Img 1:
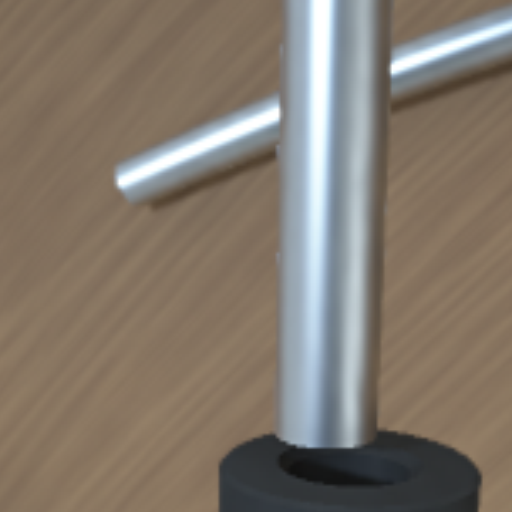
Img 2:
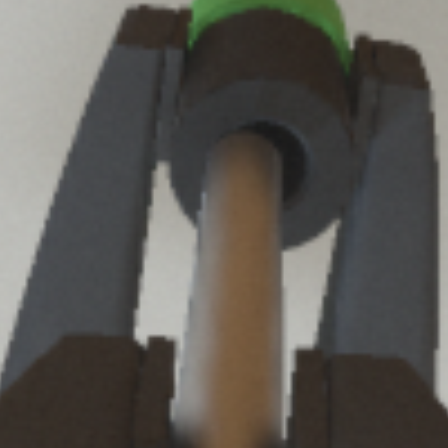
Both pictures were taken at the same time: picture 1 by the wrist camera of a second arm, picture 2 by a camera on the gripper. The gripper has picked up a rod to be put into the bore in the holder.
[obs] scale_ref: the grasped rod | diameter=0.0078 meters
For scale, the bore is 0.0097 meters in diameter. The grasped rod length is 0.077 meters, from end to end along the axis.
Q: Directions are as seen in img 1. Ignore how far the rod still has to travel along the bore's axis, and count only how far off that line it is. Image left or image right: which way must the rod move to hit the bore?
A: Image right
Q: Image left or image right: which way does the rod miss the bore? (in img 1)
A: Image left
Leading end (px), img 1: [325, 433]
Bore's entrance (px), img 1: [350, 462]
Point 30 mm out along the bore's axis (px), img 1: [364, 64]
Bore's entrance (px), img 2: [262, 167]
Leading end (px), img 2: [243, 167]
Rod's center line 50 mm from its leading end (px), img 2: [231, 385]
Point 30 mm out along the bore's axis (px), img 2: [259, 276]
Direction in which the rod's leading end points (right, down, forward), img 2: [0.06, -0.49, 0.87]
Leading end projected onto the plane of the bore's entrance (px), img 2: [244, 161]
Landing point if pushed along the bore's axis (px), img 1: [325, 460]
